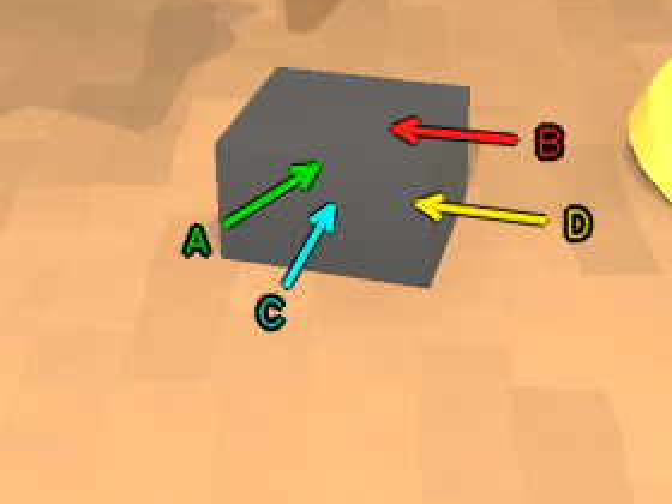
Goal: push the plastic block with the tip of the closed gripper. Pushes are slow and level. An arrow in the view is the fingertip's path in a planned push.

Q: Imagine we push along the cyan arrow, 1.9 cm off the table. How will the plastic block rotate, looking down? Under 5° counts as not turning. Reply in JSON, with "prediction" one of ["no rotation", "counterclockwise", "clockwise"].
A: {"prediction": "no rotation"}
